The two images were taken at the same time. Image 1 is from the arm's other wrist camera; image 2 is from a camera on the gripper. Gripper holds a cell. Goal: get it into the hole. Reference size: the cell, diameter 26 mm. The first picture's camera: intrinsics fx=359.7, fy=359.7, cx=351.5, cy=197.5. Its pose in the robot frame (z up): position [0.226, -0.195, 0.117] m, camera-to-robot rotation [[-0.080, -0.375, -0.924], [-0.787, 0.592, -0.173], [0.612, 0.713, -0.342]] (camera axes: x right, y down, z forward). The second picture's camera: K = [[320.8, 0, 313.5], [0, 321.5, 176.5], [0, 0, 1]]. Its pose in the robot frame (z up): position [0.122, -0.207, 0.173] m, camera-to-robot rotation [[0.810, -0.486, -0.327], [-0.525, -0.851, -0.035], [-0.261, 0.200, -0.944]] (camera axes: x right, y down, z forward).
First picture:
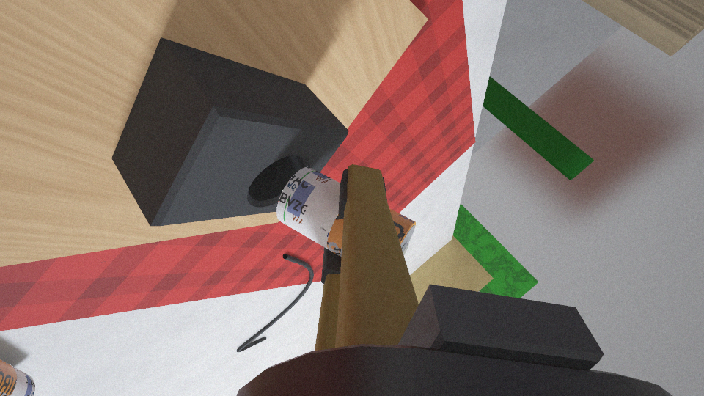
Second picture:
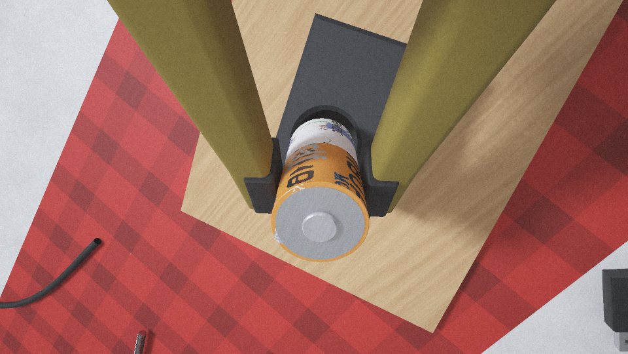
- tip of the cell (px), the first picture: (295, 194)
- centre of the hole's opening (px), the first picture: (280, 181)
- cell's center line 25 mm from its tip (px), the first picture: (345, 221)
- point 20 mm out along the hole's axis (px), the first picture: (306, 215)
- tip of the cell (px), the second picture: (321, 149)
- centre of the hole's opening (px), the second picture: (324, 142)
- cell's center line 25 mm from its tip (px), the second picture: (320, 179)
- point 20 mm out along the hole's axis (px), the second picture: (312, 148)
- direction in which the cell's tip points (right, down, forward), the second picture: [0.03, -0.47, 0.88]
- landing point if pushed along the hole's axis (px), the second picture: (326, 147)
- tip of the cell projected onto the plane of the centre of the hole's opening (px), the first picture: (283, 179)

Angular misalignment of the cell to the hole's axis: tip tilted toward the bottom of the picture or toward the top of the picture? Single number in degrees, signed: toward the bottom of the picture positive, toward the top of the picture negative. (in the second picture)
-16

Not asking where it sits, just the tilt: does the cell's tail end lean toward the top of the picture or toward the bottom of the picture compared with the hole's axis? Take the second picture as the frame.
down

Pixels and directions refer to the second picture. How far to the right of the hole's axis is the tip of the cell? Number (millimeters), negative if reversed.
1.0

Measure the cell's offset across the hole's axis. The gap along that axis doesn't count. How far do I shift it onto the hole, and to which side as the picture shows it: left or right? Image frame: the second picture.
1.0 mm to the left
